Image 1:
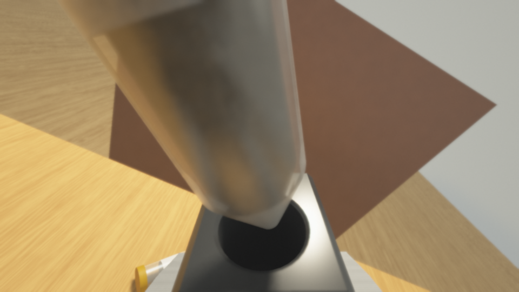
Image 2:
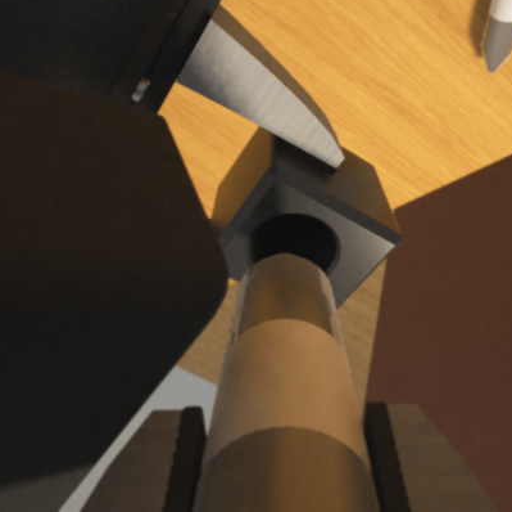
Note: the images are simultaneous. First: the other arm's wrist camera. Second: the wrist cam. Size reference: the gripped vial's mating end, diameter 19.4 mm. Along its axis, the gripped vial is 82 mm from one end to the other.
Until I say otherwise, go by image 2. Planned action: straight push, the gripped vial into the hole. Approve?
Not yet. Tilt the gripped vial's tail end 16° away from the viewer, pivoting on its tip. Move the gripped vial 2.1 mm to the right. Then slide it straight in.
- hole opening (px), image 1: [261, 222]
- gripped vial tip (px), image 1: [269, 218]
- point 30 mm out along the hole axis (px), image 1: [260, 102]
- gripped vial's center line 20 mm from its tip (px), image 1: [245, 155]
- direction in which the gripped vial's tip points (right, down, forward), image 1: [0.23, 0.76, 0.61]
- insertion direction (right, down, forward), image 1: [0.01, 0.87, 0.49]
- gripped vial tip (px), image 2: [284, 262]
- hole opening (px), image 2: [293, 252]
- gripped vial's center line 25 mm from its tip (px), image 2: [284, 320]
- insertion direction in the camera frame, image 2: [-0.02, -0.47, 0.88]
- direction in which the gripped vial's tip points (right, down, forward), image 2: [0.00, -0.22, 0.98]
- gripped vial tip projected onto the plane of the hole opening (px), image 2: [284, 254]
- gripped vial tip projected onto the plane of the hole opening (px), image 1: [268, 227]
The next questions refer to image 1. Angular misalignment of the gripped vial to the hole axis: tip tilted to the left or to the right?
right
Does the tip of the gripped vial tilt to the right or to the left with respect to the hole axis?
right
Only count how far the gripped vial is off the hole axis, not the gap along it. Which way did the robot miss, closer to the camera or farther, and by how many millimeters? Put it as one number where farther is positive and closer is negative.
-1.4 mm
